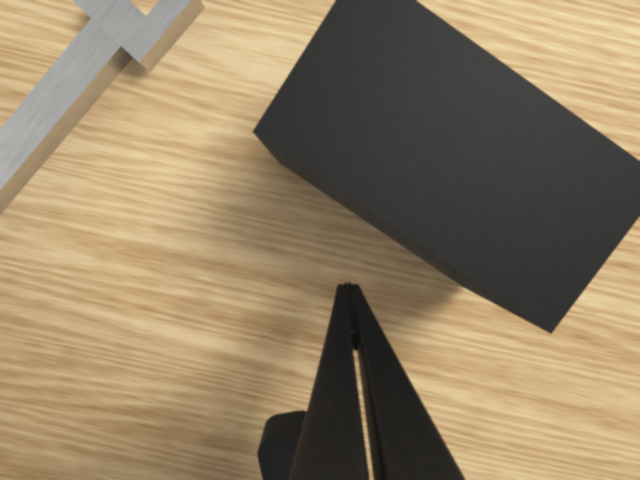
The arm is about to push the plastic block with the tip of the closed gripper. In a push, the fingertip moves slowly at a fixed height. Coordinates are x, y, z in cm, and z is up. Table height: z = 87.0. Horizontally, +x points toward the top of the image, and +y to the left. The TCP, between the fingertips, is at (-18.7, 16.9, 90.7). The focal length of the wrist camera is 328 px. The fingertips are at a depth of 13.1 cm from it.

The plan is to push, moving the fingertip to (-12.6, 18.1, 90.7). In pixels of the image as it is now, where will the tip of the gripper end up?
(318, 134)

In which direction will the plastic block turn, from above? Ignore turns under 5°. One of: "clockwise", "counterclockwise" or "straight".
clockwise

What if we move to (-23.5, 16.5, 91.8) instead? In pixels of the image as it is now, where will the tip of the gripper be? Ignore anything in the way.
(361, 422)

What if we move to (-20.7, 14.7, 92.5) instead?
(416, 361)

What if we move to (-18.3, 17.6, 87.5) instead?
(327, 266)
